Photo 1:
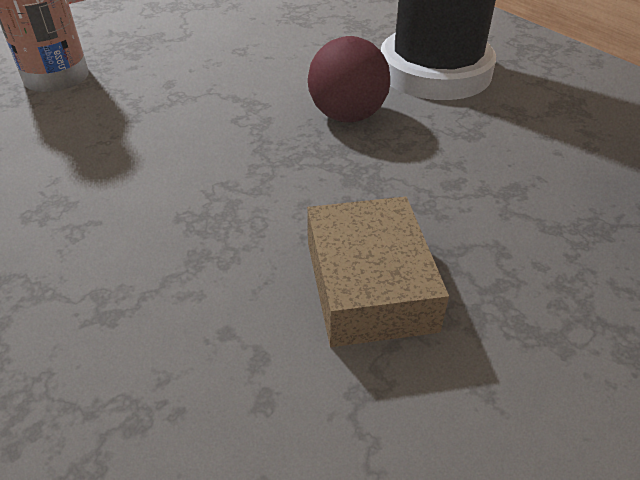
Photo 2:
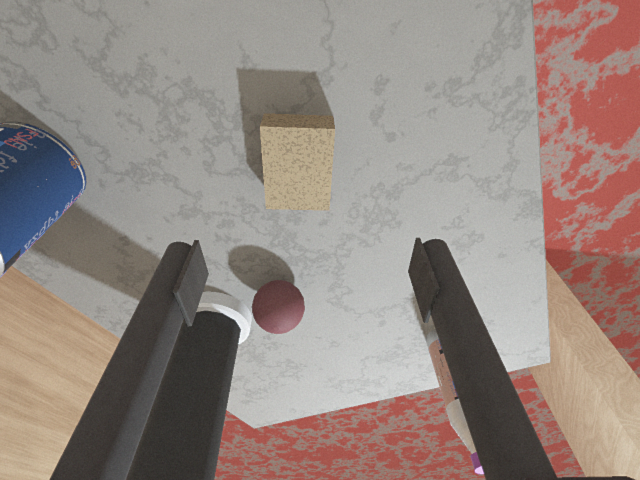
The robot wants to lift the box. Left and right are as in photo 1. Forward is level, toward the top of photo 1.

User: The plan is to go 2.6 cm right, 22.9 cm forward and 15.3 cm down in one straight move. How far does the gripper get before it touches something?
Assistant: About 23.8 cm
